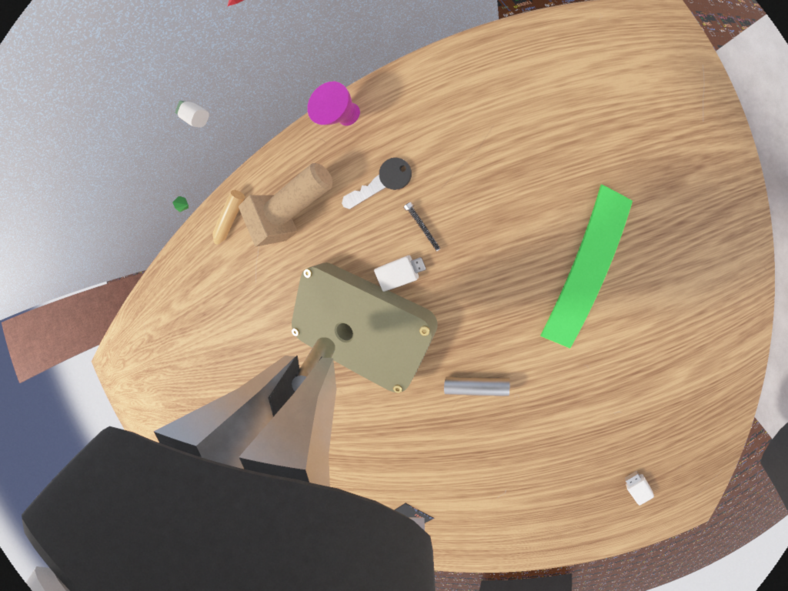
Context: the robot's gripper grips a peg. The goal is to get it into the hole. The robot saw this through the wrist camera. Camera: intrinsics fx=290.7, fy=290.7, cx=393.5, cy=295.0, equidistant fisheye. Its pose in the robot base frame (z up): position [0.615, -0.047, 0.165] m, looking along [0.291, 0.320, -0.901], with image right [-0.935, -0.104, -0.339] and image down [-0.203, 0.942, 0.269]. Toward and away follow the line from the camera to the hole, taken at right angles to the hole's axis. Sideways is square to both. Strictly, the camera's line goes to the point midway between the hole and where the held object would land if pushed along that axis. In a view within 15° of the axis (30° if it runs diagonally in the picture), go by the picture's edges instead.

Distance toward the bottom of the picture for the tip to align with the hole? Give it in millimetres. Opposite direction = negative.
0
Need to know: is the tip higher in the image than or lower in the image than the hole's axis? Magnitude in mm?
0 mm
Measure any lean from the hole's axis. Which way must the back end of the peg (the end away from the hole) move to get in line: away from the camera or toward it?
Away from the camera
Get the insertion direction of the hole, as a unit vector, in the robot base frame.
[0.00, 0.00, -1.00]
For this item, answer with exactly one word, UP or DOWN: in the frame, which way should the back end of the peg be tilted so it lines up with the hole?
UP
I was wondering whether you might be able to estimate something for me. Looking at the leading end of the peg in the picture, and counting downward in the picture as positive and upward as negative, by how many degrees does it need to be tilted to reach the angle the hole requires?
+11.7°
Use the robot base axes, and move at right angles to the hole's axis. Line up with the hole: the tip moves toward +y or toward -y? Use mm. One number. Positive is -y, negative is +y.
-1
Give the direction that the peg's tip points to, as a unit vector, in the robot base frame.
[0.31, 0.04, -0.95]
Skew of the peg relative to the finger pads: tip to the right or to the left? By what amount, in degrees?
0.0 degrees
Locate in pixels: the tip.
[325, 346]
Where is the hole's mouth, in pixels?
[343, 332]
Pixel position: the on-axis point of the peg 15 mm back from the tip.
[318, 359]
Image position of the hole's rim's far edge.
[338, 336]
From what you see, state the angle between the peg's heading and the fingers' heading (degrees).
0.0
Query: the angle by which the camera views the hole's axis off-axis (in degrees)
37.9
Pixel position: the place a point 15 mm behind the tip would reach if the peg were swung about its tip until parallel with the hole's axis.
[310, 358]
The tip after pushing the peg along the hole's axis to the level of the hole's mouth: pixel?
[344, 331]
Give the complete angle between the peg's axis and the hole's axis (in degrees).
18.3
